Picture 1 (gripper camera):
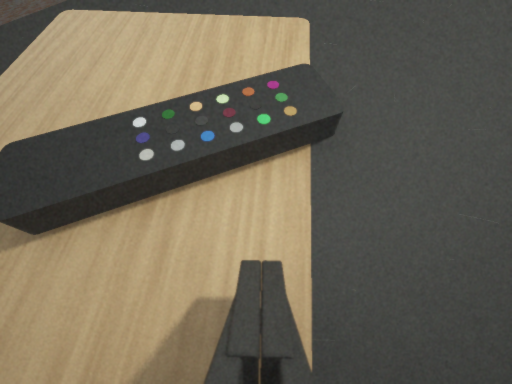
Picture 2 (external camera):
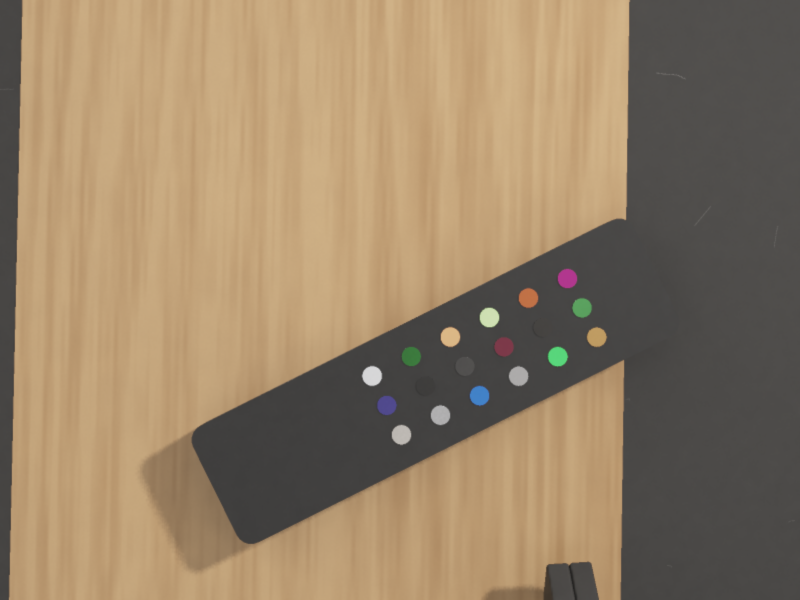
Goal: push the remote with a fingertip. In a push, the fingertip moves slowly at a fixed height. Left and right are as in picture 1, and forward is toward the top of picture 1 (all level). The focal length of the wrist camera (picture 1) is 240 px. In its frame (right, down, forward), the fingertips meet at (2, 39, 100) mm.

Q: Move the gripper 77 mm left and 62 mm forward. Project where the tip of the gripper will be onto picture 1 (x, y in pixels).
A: (118, 163)

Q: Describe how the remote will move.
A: It slides, and turns clockwise by about 20° (seen from above).

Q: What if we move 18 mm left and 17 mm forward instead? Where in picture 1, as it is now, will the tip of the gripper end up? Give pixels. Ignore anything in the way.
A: (221, 244)

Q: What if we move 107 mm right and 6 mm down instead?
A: (509, 286)
